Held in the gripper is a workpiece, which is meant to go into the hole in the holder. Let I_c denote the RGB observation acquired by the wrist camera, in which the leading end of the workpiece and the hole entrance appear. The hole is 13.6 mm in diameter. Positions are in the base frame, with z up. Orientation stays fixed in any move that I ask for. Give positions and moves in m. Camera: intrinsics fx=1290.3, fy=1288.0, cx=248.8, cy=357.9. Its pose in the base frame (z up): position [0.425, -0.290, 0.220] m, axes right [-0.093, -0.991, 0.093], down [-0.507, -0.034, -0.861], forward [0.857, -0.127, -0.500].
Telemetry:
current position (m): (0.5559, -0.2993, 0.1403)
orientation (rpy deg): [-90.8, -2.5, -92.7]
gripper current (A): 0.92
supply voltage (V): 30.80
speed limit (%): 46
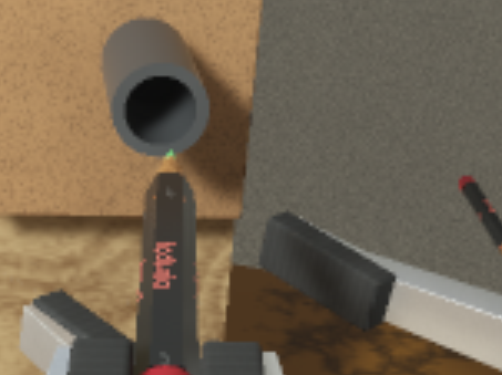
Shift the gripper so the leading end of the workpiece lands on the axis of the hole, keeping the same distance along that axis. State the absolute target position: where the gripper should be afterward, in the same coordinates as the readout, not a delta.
(0.5560, -0.3004, 0.1387)

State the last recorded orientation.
[-90.8, -2.5, -92.7]
